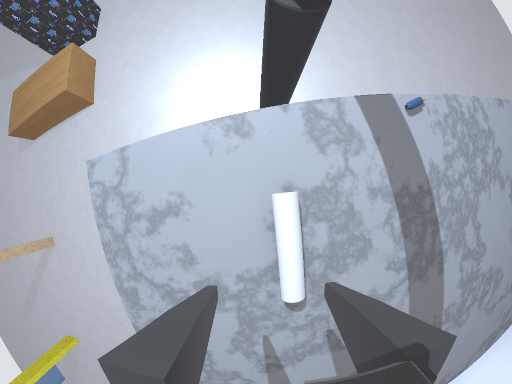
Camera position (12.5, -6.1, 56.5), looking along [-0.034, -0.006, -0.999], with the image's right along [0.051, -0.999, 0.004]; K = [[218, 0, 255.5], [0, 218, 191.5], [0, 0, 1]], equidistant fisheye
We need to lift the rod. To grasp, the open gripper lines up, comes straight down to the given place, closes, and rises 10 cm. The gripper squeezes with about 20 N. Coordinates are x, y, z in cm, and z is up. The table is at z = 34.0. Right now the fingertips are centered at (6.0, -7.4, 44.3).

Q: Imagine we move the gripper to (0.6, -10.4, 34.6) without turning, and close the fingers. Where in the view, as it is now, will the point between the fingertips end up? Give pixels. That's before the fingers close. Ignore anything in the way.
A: (288, 294)

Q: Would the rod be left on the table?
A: No
